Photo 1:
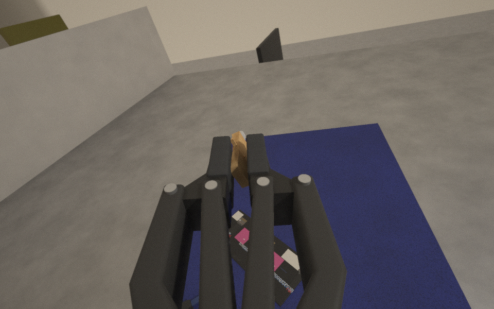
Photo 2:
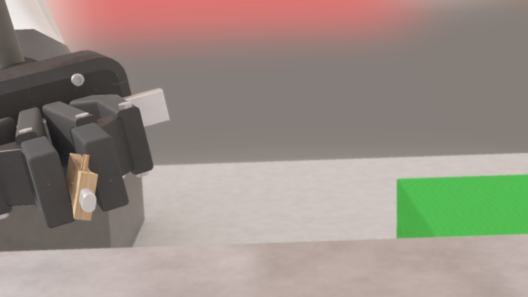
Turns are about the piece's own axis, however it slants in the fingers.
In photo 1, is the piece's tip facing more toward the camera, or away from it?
away

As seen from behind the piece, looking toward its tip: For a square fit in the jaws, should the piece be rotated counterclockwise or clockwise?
clockwise

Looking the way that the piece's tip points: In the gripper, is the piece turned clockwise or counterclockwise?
counterclockwise
